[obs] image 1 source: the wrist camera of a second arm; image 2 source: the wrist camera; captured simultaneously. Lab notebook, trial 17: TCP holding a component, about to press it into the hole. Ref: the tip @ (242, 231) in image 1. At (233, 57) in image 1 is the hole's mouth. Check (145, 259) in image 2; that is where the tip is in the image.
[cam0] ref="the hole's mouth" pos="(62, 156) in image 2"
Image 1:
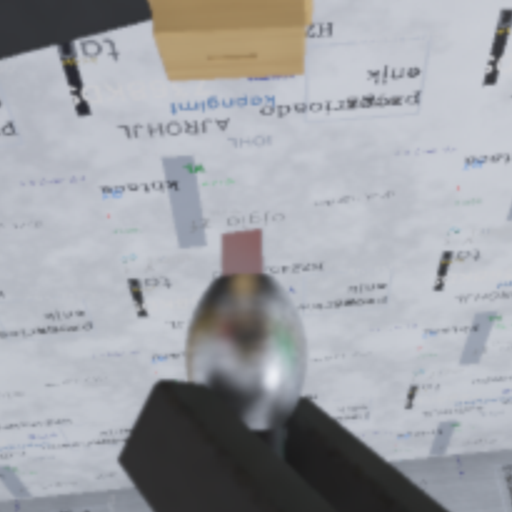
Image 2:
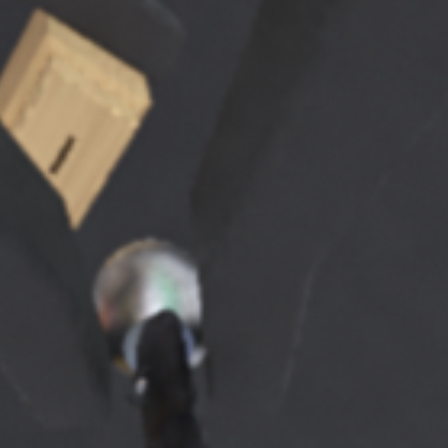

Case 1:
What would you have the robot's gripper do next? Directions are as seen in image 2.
Twist the component 19° clockwise, as seen from its rear end. Shift the component 0.0093 m left and 0.0069 m toward the camera. Then slide it straight in.
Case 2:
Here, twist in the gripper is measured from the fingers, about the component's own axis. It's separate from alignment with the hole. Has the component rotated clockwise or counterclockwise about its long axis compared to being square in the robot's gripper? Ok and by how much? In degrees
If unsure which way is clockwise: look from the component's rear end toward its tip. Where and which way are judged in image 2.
Clockwise, 20°
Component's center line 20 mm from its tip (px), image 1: (247, 401)
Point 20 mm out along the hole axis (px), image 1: (237, 222)
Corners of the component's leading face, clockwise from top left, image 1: (220, 233), (261, 227), (264, 229), (223, 234)
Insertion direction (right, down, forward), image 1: [-0.05, -0.93, 0.36]
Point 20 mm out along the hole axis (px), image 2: (63, 213)
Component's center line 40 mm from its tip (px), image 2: (172, 432)
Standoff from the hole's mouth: 0.0182 m
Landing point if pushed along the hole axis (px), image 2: (136, 204)
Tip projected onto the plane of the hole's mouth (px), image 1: (238, 96)
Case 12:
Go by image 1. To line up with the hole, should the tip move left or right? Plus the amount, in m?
Left, 0.0005 m
